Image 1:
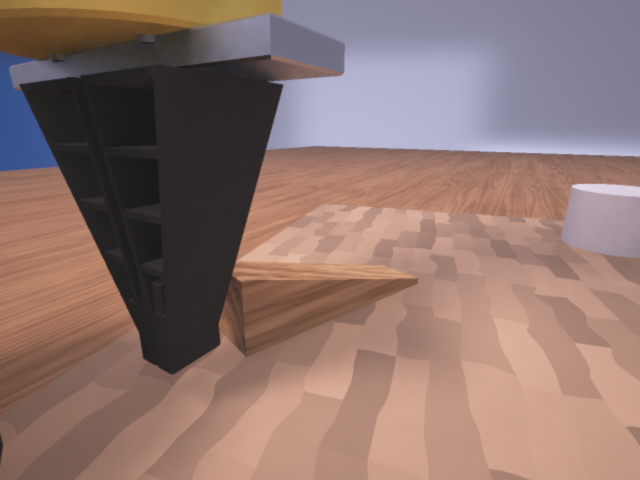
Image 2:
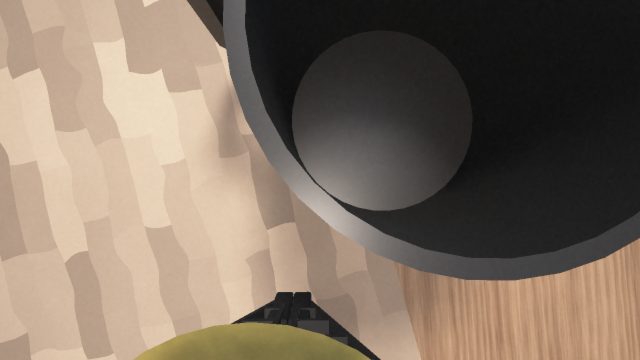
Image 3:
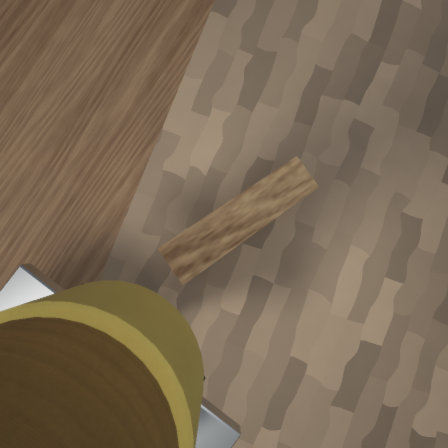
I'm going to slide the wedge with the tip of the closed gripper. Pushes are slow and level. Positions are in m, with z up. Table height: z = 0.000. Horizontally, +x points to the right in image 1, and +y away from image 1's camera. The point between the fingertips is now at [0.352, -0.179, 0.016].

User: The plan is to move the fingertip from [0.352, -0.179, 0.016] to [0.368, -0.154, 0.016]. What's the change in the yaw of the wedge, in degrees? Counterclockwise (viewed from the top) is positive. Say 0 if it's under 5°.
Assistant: 0
